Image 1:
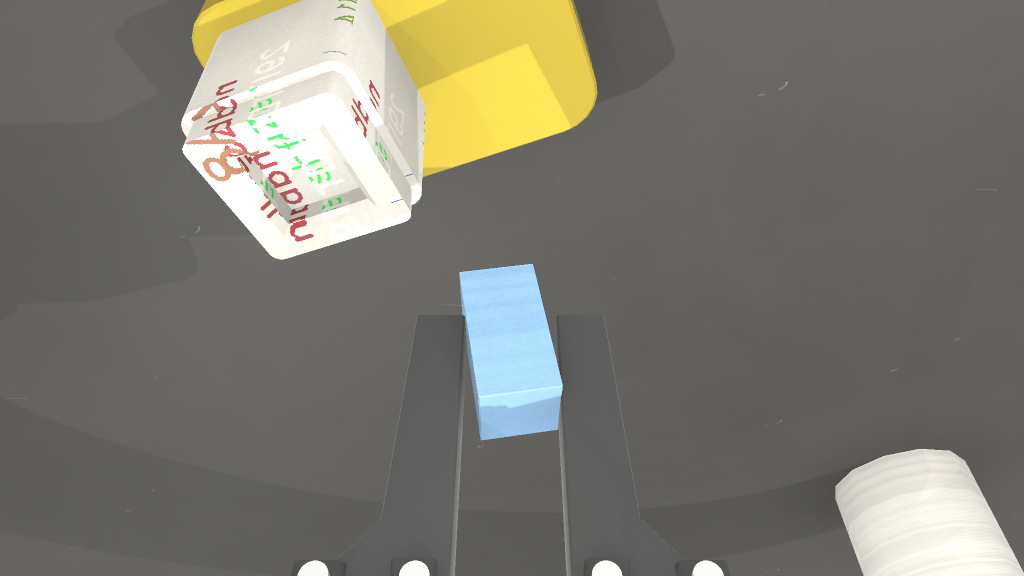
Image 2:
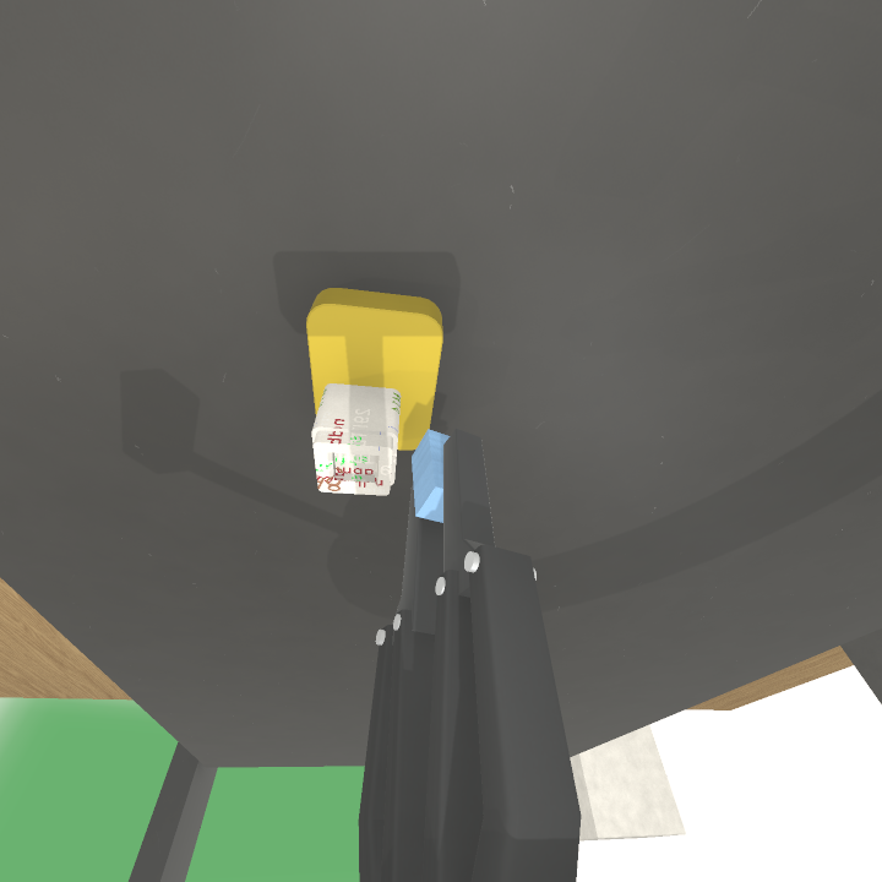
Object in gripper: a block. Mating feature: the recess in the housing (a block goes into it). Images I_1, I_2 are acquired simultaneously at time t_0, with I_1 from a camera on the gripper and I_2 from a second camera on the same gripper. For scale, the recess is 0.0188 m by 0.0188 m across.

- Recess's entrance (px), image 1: [302, 184]
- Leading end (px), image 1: [496, 291]
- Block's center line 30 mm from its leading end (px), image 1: [519, 410]
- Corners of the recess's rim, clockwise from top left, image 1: [234, 163], [319, 133], [366, 204], [287, 229]
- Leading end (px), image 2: [437, 448]
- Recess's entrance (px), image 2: [353, 470]
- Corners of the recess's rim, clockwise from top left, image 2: [331, 455], [375, 458], [374, 485], [333, 482]
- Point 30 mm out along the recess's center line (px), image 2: [344, 527]
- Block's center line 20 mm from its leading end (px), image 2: [442, 484]
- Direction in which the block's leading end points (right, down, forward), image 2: [-0.11, -0.63, 0.77]
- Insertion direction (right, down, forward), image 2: [-0.04, -0.69, 0.72]
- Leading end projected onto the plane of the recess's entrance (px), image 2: [436, 431]
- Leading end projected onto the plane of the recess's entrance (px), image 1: [494, 258]
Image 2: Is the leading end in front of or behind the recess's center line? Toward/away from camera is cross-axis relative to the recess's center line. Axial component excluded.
In front
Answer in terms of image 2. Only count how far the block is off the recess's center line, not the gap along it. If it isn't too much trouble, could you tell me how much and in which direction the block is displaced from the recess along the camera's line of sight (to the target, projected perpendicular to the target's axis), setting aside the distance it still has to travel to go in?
28 mm toward the camera
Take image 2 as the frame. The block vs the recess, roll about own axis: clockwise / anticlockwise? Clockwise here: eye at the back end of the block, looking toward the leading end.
Clockwise
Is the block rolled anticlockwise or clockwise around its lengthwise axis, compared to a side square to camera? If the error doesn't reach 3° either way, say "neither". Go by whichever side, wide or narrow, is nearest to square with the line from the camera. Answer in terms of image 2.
Clockwise
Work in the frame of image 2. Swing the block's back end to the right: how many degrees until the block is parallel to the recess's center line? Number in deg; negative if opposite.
-4
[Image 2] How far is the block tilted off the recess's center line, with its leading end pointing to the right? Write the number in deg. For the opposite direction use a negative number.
-4
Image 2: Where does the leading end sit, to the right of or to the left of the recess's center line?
Right
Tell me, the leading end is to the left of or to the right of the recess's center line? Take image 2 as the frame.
Right
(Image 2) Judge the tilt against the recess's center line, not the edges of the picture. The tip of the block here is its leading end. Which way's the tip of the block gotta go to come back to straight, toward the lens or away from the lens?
Toward
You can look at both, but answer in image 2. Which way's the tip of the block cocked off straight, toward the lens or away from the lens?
Away
